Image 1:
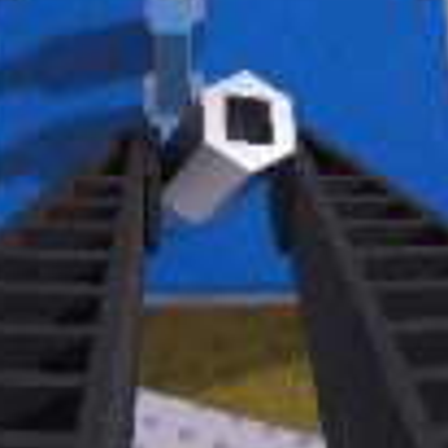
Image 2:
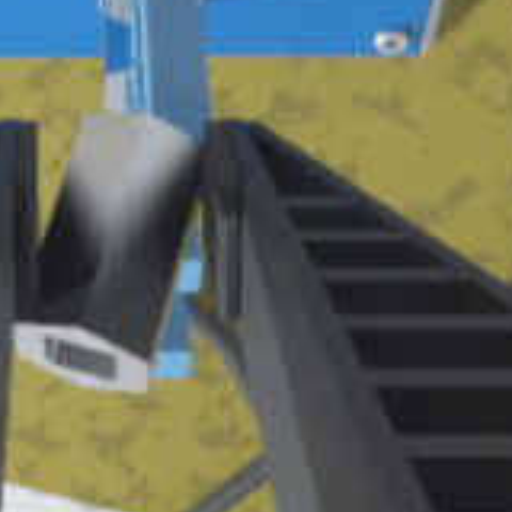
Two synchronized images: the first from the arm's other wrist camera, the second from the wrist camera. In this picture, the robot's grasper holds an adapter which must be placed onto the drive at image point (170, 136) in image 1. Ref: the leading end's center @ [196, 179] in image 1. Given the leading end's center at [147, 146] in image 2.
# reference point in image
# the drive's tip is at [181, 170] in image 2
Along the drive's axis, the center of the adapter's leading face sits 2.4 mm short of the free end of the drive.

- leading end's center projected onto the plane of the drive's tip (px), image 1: [196, 183]
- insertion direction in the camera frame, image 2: [-0.01, -0.71, 0.71]

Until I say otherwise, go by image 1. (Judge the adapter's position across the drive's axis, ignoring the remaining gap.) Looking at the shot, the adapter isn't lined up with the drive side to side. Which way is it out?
Right

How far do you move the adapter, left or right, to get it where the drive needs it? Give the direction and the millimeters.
3.9 mm left

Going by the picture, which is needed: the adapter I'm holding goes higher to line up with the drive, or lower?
higher

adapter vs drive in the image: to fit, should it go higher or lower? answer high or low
high
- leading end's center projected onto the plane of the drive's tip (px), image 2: [146, 126]
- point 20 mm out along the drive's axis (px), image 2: [195, 348]
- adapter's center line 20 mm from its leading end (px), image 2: [87, 337]
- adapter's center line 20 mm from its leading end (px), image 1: [243, 126]

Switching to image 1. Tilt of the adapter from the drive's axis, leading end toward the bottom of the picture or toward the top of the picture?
down
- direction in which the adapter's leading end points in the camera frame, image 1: [-0.30, 0.50, 0.81]

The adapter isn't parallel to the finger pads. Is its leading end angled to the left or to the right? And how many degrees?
left, 17°
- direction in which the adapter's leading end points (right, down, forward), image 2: [0.30, -0.77, 0.56]

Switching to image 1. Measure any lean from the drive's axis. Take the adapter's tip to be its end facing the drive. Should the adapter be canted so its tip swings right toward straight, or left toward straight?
Right

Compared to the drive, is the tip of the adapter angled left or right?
Left.

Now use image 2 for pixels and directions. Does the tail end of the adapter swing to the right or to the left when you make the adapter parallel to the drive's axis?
right

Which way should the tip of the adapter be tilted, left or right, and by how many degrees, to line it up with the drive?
Left, 18 degrees
